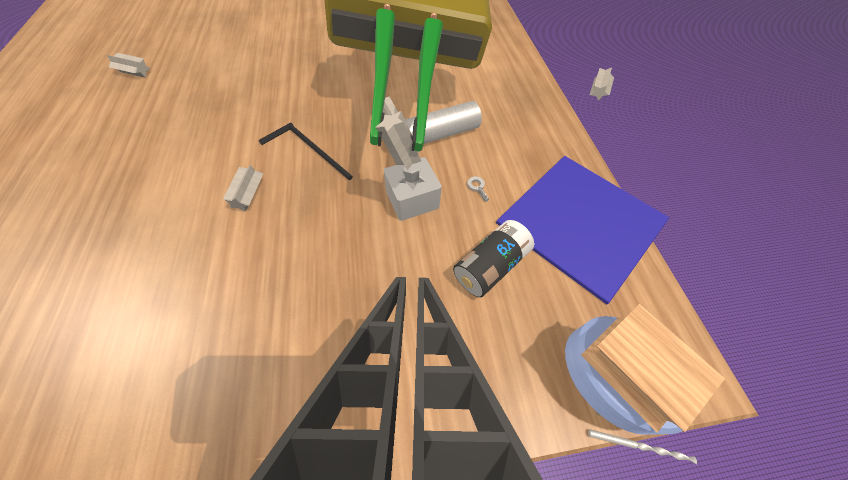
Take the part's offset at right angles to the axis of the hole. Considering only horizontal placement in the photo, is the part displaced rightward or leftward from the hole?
It's displaced leftward.
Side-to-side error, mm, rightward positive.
-1.2 mm
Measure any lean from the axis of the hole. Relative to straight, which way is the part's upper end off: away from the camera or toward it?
Its upper end is off away from the camera.
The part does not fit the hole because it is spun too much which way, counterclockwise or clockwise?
clockwise
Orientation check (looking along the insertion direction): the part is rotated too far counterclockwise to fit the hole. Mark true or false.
False
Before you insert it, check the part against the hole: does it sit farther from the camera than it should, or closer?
Closer
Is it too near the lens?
Yes
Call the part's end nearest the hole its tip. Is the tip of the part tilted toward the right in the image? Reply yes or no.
yes
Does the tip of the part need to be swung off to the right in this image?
No.
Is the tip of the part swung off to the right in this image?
Yes.
